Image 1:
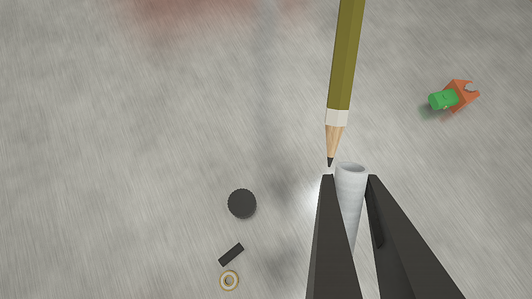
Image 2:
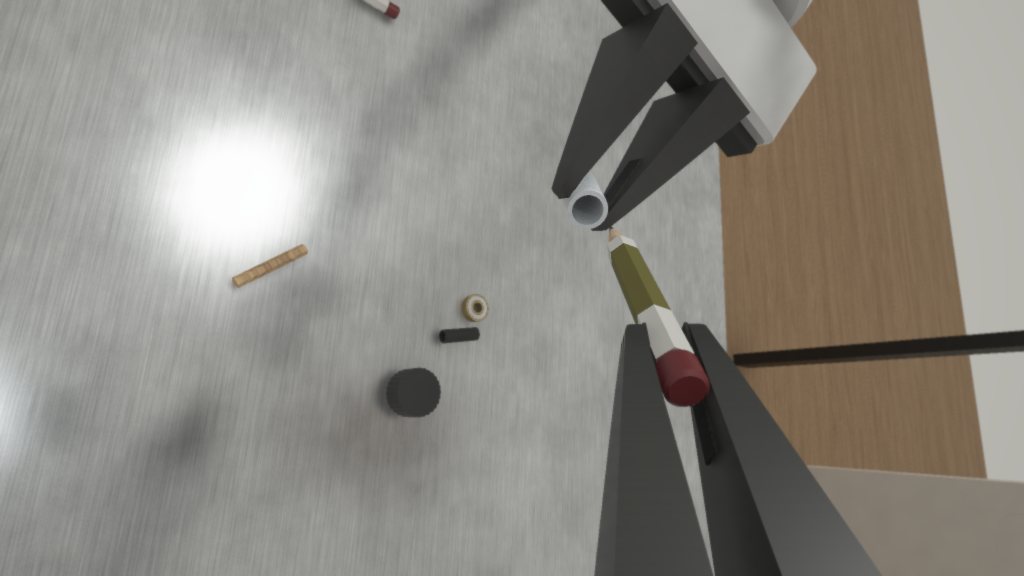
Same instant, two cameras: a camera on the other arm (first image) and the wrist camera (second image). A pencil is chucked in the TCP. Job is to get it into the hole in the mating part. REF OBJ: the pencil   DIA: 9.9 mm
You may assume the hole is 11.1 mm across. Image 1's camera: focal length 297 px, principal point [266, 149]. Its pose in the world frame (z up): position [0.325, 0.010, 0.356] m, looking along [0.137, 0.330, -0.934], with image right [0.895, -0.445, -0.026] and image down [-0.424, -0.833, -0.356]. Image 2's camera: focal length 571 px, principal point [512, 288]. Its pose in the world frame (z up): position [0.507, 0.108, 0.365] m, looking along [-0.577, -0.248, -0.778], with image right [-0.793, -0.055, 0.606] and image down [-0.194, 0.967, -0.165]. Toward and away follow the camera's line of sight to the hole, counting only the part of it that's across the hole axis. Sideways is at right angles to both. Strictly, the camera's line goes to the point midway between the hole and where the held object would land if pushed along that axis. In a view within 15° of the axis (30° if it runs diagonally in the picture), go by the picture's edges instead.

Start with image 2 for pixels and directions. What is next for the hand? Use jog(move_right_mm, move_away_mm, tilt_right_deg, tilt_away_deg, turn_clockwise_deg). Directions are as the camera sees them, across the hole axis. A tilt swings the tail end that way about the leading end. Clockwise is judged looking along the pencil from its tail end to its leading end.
jog(-5.0, -9.6, 0, 0, 0)
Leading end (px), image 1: [329, 166]
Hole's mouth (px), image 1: [352, 167]
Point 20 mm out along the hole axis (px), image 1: [359, 123]
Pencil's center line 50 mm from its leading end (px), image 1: [345, 47]
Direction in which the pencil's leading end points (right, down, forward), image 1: [-0.06, 0.95, 0.31]
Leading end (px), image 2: [610, 227]
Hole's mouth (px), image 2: [587, 210]
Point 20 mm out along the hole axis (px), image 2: [595, 230]
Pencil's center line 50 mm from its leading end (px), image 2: [640, 291]
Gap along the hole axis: 0.2 mm
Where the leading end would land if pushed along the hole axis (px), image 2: [610, 227]
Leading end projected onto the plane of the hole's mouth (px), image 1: [329, 167]
